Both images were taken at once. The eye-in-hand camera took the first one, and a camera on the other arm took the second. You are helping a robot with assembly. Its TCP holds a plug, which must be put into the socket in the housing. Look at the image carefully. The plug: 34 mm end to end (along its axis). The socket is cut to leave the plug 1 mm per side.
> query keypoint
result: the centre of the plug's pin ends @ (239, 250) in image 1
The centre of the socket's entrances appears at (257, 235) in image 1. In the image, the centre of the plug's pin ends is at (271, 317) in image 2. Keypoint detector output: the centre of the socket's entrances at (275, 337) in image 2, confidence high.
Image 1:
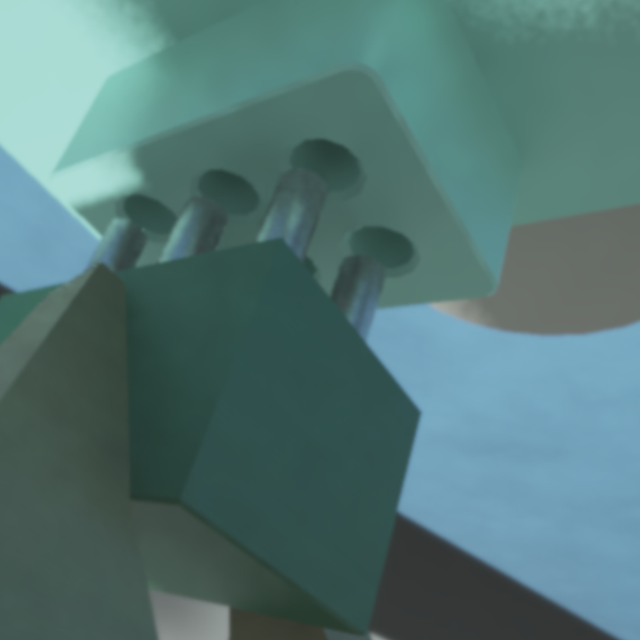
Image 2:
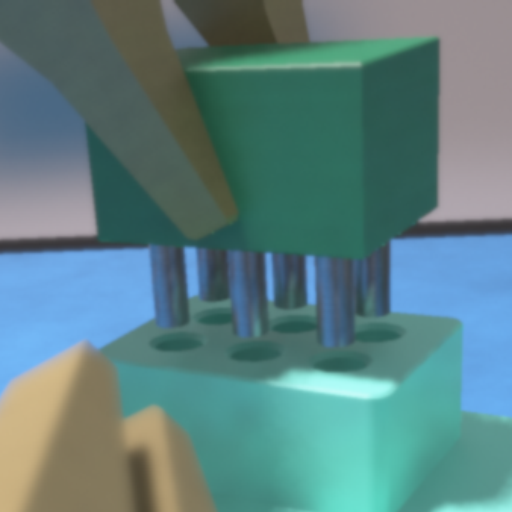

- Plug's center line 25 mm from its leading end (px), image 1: (153, 457)
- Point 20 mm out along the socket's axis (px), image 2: (269, 192)
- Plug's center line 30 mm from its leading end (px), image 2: (260, 88)
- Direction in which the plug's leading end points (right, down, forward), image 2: [0.09, 0.92, 0.38]
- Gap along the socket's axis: 3.3 mm
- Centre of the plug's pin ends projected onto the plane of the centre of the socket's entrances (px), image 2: (272, 340)
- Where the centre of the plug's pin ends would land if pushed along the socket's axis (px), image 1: (248, 227)
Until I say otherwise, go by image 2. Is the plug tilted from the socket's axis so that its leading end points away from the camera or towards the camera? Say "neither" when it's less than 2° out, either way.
neither
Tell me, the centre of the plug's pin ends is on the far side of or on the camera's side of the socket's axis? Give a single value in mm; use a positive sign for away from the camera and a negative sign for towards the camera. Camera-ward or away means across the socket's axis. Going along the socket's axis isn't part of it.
-1.3
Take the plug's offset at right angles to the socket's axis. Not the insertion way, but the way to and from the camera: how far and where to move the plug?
1.3 mm farther from the camera
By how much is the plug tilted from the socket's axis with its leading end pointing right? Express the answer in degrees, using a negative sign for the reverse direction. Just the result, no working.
0
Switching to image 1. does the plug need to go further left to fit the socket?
no
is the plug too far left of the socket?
yes
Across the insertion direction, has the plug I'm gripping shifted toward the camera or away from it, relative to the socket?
It has shifted toward the camera.
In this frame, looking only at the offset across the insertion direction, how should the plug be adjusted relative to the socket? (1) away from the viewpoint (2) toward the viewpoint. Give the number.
1
